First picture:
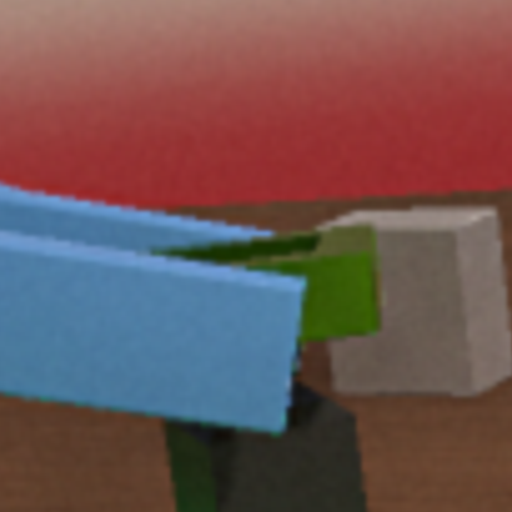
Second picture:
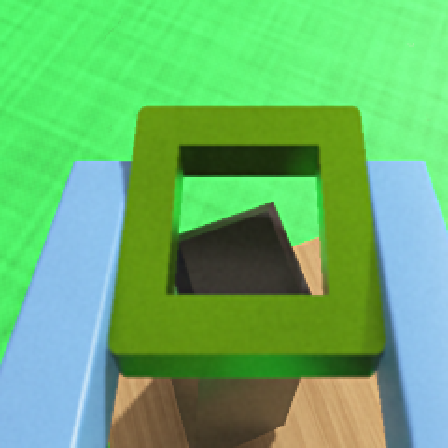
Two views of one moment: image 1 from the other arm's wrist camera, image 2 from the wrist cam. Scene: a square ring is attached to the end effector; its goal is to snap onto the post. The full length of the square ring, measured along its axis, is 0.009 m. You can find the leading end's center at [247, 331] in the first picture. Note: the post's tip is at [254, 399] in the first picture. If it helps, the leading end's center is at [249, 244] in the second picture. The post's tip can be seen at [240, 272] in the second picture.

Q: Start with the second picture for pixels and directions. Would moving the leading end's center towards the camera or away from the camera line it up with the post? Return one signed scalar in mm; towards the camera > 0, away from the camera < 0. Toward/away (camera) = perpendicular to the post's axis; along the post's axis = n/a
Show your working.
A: The second picture: leading end at [249, 244], post at [240, 272]
The first picture: leading end at [247, 331], post at [254, 399]
Let g be the gap along the axis, d the offset away from the second picture's camera, and s the offset to the right in the second picture
s ≈ 0.7 mm
In the second picture it looks 3.5 mm out along the axis: 0.37 g + 0.93 d - 0.01 s = 3.5
In the first picture it looks 8.1 mm out along the axis: 0.97 g - 0.05 d - 0.22 s = 8.1
Solving: g = 8.5 mm, d = 0.4 mm
Answer: 0.4

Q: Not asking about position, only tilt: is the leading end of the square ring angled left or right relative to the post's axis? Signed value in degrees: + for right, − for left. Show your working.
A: Leading end at [249, 244]
10 mm back along its center line: [248, 212]
If it were straight, that would be at [253, 211]
The difference has a component of 5.6 px left
At about 7.79 px/mm, that's 5.6 / 7.79 = 0.7 mm
Its rear end leans asin(0.7 / 10) = 4° that way, so its leading end points right
Answer: 4

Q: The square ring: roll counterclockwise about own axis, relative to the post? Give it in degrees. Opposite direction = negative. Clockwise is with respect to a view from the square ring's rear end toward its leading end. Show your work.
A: Across its leading end, its midline runs from [132, 244] to [365, 244]
Matched to the post, that would run from [135, 289] to [353, 203]
So it's rolled about 21° clockwise
Answer: -21
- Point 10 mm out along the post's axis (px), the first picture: [243, 317]
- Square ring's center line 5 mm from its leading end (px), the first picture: [240, 289]
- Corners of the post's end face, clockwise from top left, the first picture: [180, 400], [291, 377], [331, 398], [216, 422]
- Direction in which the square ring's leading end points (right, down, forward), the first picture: [0.11, 0.97, 0.23]
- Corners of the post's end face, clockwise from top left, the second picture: [178, 241], [267, 210], [304, 303], [208, 341]
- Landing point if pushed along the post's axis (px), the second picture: [245, 270]
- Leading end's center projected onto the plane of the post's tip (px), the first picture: [257, 400]
